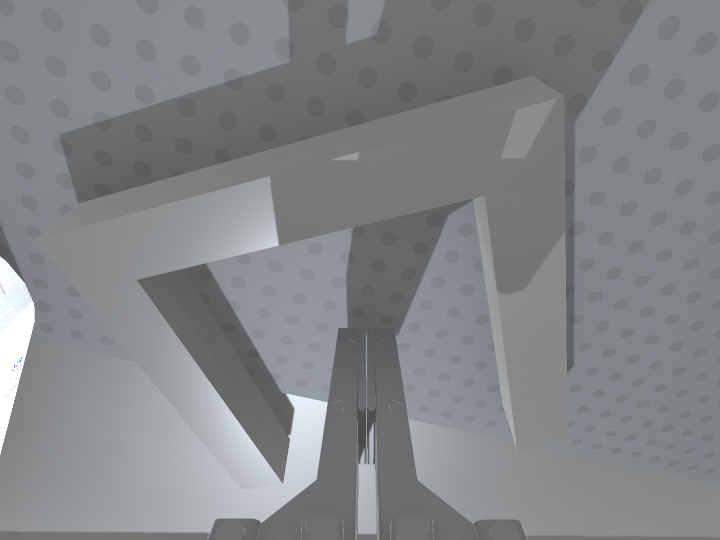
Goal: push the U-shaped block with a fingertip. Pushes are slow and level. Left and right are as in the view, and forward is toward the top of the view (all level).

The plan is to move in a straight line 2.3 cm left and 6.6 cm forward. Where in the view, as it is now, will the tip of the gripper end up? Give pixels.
(250, 110)

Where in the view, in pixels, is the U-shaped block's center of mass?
(336, 303)

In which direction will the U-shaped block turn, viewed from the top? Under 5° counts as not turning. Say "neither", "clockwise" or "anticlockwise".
neither
